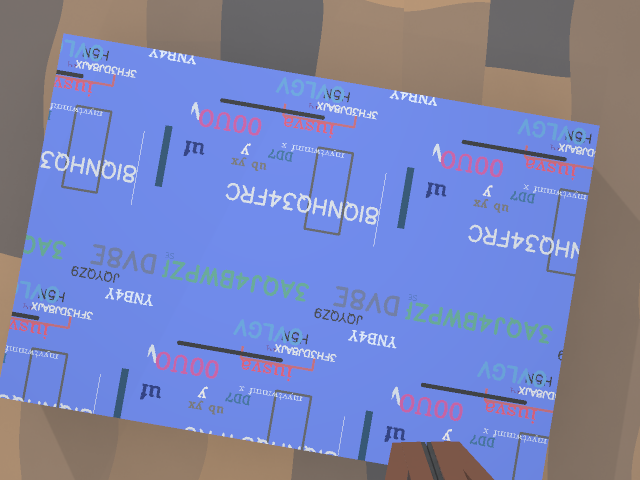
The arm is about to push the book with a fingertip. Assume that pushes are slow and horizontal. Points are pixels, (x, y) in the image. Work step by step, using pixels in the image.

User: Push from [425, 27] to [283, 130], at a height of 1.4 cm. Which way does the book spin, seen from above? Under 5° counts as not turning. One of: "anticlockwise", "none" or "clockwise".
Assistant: Center of mass: [300, 259]
Looking along the push, its line passes 4.5 cm right of the center of mass.
Pushing on the right turns it counterclockwise.
Answer: anticlockwise
